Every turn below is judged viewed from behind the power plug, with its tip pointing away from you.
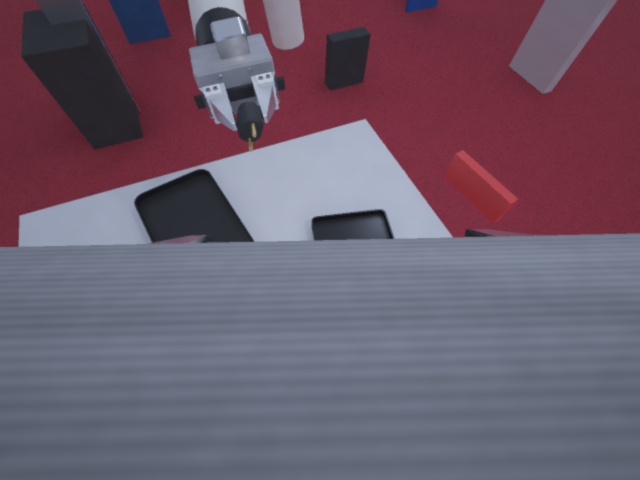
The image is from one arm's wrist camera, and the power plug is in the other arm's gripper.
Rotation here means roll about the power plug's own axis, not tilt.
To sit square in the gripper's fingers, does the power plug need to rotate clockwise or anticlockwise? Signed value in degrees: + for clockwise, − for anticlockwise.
22
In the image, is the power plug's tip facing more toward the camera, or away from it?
Toward
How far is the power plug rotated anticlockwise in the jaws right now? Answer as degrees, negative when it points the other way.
22
